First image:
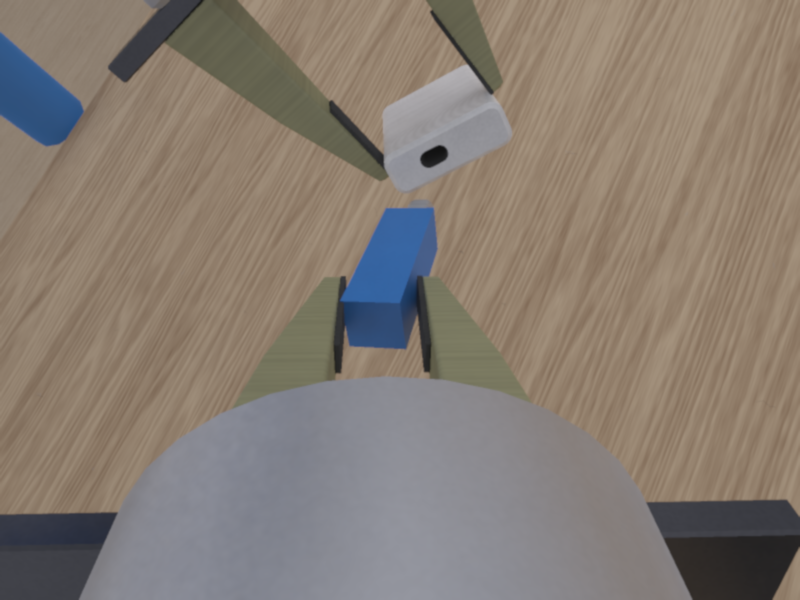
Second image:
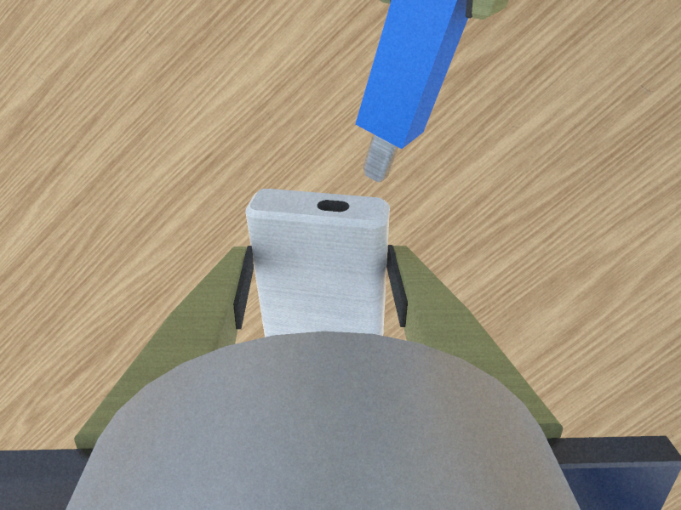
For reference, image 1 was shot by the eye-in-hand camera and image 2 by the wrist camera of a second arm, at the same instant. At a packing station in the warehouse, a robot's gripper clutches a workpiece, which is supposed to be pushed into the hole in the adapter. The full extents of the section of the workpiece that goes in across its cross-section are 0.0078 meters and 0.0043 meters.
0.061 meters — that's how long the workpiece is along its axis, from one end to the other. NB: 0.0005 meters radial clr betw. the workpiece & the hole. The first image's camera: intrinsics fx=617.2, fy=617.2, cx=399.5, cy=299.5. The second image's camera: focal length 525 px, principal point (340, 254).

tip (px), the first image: (421, 204)
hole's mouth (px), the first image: (434, 156)
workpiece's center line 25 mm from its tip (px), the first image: (405, 245)
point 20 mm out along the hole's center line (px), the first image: (440, 179)
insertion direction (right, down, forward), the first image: [-0.03, -0.51, 0.86]
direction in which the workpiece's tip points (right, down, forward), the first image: [0.21, -0.58, 0.79]
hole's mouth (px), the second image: (333, 205)
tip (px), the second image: (373, 176)
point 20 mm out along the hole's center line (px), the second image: (331, 138)
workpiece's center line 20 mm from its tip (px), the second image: (395, 112)
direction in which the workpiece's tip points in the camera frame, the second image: [-0.24, 0.71, 0.66]
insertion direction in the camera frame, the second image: [0.02, 0.78, 0.62]
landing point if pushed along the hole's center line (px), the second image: (373, 188)
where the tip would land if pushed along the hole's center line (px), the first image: (421, 199)
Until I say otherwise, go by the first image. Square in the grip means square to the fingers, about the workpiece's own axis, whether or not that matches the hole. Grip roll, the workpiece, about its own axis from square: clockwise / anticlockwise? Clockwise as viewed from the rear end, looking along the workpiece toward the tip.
anticlockwise
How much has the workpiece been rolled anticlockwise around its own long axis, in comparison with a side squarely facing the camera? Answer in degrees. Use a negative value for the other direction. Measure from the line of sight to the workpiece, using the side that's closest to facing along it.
+25
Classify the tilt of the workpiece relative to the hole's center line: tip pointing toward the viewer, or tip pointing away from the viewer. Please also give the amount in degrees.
3 degrees toward
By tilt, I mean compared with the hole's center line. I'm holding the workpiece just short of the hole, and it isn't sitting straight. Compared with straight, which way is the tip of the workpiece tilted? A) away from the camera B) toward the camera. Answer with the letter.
B
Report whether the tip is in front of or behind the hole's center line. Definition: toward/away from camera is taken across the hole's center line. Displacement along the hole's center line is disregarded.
behind
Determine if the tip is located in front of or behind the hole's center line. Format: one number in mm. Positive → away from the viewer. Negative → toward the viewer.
+12
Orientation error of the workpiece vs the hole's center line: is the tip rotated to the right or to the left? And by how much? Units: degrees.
15 degrees right
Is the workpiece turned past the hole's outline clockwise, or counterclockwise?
clockwise
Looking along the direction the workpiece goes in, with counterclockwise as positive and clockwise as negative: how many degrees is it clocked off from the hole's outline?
-21°
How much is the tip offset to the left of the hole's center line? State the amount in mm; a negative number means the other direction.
+7
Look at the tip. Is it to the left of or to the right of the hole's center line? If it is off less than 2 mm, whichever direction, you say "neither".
left
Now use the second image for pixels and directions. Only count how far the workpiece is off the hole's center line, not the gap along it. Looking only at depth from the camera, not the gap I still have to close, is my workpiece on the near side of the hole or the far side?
It's on the far side.
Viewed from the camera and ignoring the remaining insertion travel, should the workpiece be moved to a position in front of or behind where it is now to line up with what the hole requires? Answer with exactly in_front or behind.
in_front
